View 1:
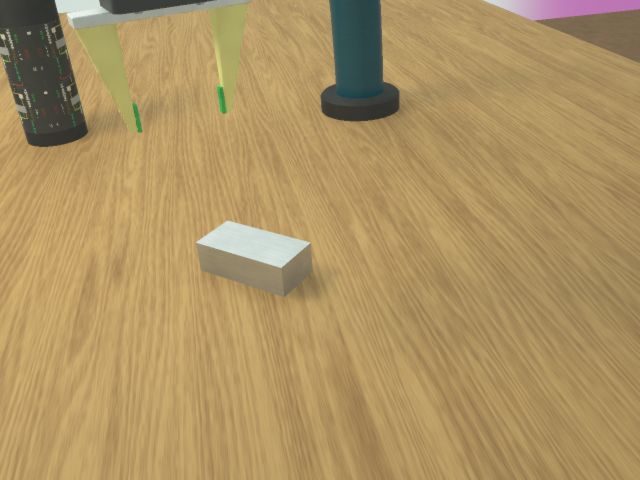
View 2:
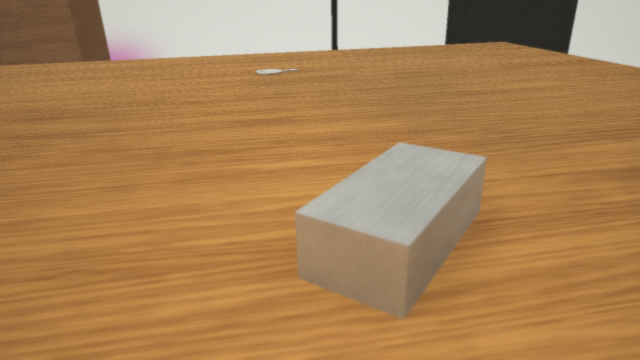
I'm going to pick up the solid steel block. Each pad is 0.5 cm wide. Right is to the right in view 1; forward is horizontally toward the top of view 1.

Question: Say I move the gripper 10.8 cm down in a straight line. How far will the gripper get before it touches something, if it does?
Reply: About 9.3 cm
